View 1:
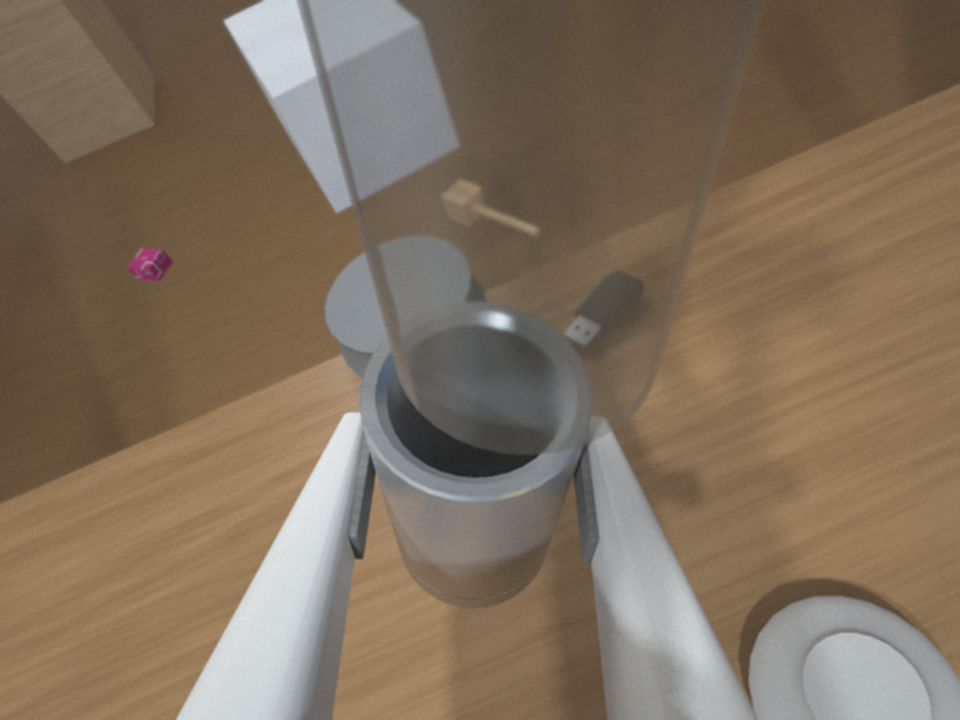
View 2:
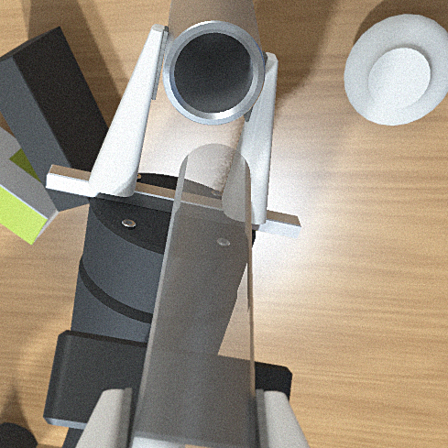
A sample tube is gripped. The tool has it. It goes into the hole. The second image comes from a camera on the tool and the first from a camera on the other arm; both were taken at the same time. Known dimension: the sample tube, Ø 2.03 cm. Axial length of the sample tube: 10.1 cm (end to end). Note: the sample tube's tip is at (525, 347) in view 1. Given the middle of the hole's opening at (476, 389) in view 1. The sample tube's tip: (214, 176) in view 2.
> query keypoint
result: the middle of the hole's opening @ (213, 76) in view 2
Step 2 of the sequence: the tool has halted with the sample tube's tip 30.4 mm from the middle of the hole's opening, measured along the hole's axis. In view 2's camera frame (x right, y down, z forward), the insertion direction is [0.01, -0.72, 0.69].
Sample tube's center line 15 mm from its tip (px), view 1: (526, 188)
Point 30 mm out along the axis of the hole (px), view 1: (479, 218)
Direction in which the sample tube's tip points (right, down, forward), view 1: [0.06, 0.61, 0.79]
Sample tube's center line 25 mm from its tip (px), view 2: (210, 223)
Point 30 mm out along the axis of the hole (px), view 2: (215, 123)
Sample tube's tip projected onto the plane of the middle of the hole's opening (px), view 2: (213, 125)
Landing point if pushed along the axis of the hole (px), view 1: (506, 496)

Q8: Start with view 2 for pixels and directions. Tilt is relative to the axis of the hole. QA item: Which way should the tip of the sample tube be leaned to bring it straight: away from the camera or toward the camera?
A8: The tip should be leaned 4° toward the camera.

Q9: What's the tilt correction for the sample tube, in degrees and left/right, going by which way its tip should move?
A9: 3° left

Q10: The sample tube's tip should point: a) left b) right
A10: a

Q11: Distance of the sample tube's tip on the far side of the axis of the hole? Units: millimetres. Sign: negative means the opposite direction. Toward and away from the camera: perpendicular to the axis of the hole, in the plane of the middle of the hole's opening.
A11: 15.4

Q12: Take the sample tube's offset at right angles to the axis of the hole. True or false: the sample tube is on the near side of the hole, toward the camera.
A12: False
